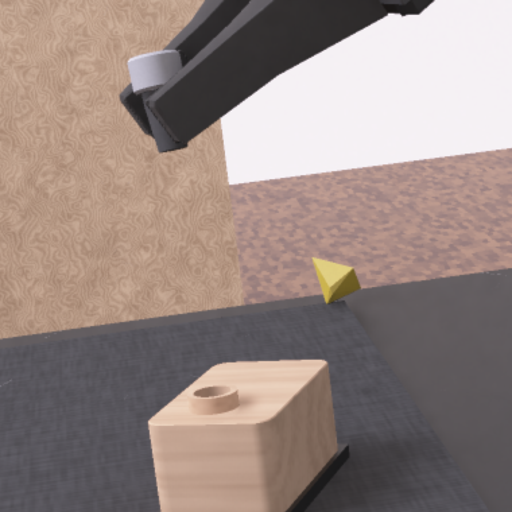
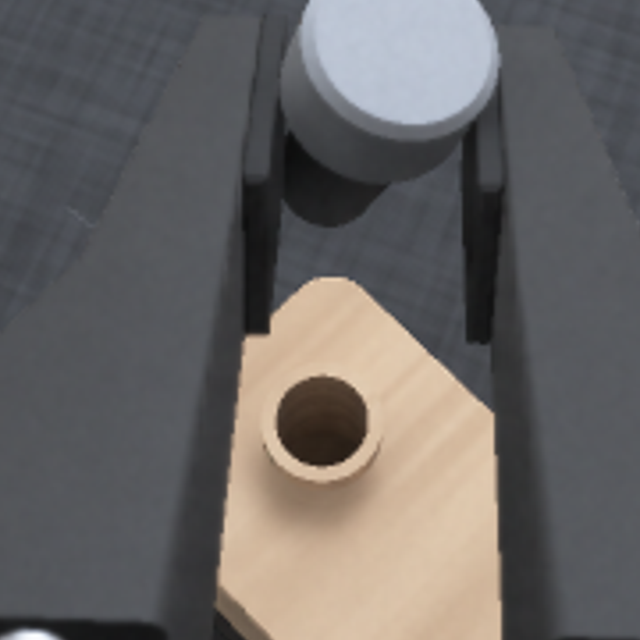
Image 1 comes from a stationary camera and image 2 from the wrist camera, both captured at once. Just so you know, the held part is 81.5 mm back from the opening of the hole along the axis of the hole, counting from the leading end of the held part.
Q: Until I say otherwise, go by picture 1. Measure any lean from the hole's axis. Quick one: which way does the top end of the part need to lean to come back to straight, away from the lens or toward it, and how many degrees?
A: Toward the lens, 12°
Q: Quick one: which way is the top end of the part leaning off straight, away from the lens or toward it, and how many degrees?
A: Away from the lens, 12°
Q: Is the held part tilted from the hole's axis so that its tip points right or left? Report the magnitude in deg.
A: Right, 5°
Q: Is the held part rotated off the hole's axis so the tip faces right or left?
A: Right
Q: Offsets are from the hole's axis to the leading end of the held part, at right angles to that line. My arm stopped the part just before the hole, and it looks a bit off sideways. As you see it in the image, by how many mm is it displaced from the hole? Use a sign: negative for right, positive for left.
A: +2.1 mm
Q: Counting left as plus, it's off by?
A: 2.1 mm
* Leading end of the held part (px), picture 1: (173, 149)
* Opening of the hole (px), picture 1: (212, 391)
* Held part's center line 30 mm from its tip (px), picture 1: (153, 57)
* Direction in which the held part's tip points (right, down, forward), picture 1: [0.21, 0.97, 0.08]
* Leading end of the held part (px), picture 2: (326, 181)
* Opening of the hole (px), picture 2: (322, 420)
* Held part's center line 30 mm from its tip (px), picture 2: (401, 45)
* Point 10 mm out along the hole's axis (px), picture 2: (321, 400)
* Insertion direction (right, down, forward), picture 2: [-0.01, 0.42, 0.91]
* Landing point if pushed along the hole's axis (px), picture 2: (332, 409)
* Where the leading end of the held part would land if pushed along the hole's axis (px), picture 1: (206, 391)
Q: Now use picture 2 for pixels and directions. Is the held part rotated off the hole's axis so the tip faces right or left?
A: Left
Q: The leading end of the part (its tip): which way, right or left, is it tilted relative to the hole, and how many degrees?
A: Left, 13°
